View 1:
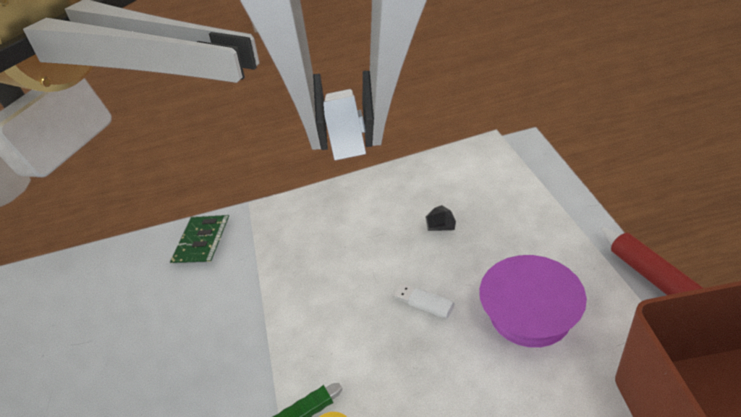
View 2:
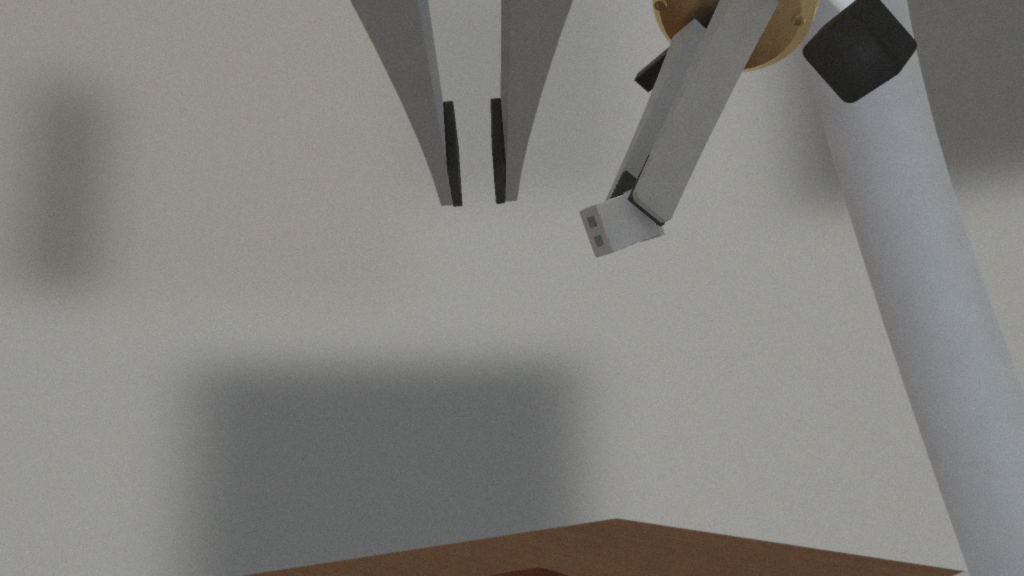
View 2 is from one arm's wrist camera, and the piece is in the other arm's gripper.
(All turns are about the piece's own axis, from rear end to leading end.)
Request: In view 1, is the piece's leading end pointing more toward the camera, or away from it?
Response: Away
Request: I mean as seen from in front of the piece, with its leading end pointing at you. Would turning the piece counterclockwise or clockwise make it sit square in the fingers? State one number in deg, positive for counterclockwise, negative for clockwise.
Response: 8
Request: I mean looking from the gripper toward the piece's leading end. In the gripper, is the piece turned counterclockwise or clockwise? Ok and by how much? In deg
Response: 8 degrees counterclockwise
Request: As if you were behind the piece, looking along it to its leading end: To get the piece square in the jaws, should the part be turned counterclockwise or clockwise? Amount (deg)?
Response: 8 degrees clockwise
